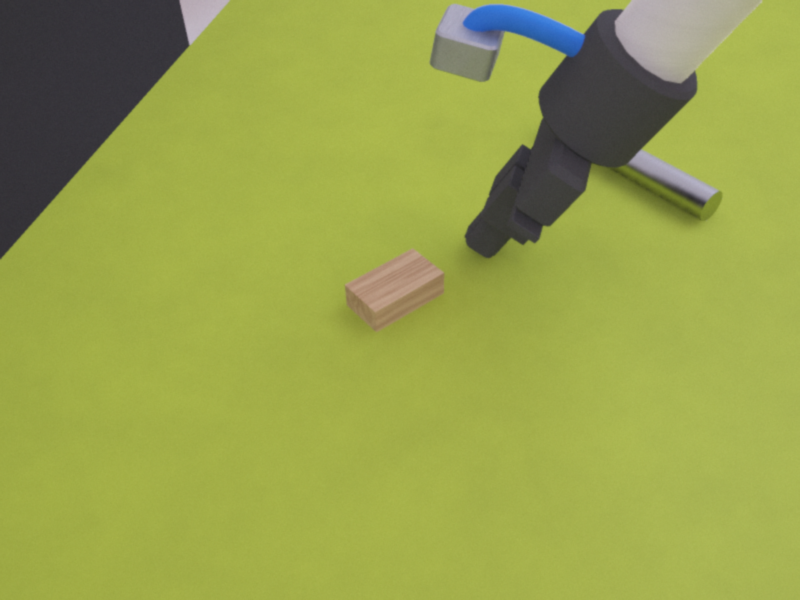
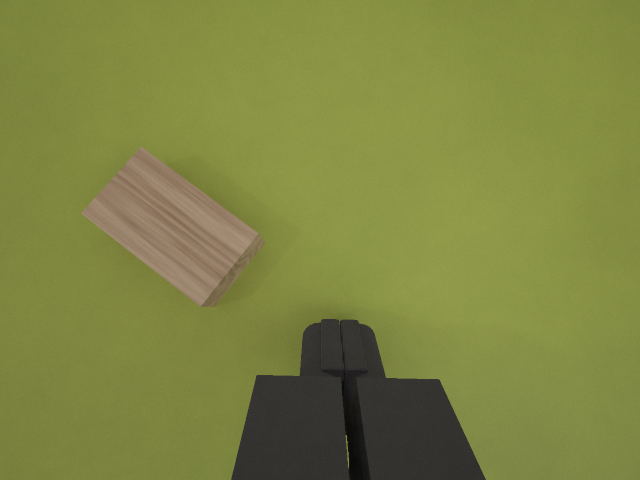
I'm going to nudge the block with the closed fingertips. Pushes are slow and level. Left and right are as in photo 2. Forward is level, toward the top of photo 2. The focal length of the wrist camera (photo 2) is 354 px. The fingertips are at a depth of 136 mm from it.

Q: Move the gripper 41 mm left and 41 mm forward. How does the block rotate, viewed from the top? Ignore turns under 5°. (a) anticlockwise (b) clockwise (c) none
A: a
